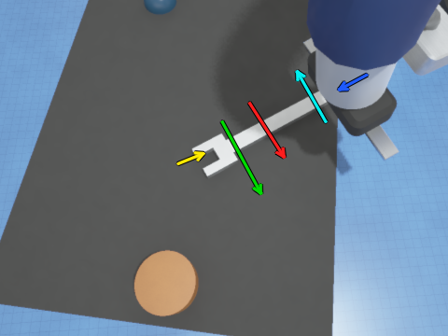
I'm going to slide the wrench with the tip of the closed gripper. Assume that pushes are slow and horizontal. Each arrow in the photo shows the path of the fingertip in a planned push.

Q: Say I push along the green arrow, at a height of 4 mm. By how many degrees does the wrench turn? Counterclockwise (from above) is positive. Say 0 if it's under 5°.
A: 38
